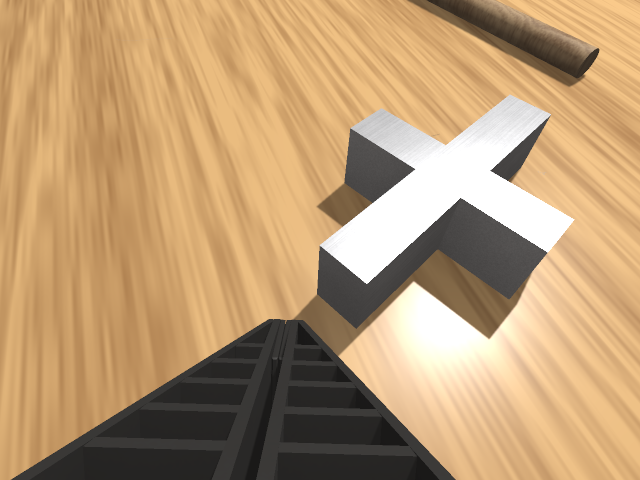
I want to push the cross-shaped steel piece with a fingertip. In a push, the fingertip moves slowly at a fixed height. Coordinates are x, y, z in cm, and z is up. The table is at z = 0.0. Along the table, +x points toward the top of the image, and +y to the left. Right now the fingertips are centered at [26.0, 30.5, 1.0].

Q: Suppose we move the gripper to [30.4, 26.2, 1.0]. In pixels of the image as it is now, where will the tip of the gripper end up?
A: [406, 232]

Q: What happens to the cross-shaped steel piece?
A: It slides along with almost no turn.
